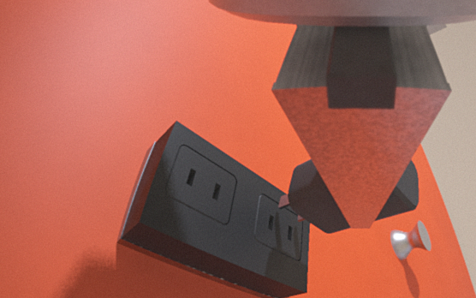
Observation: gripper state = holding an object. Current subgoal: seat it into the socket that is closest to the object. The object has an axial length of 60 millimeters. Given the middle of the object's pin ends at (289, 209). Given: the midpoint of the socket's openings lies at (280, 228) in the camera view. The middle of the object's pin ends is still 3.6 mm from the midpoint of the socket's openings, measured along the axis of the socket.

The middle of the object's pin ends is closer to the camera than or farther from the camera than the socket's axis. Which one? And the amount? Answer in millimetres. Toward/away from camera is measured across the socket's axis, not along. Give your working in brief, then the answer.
Tip at (289, 209), socket at (280, 228)
Gap along the axis ≈ 3.6 mm
Pushed straight in, it lands at (284, 212)
Its miss has a component of 9.3 px farther from the camera
Scale that way ≈ 1.34 px/mm
Offset = 9.3 / 1.34 = 6.9 mm
=> Farther, 6.9 mm

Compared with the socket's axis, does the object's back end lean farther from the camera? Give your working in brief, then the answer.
If it were straight, the object would be seen about 52° from end-on
It's seen about 47° from end-on
Its back end leans 52 - 47 = 5° closer to the camera, so its tip points farther from the camera
=> No

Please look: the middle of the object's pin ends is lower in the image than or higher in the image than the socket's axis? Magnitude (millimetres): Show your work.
Tip at (289, 209), socket at (280, 228)
Gap along the axis ≈ 3.6 mm
Pushed straight in, it lands at (284, 212)
Its miss has a component of 13.5 px up in the image
Scale that way ≈ 2.1 px/mm
Offset = 13.5 / 2.1 = 6.4 mm
=> Higher, 6.4 mm
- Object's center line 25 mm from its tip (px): (329, 194)
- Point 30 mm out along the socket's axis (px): (332, 207)
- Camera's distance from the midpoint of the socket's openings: 15.5 cm
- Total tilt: 5 degrees
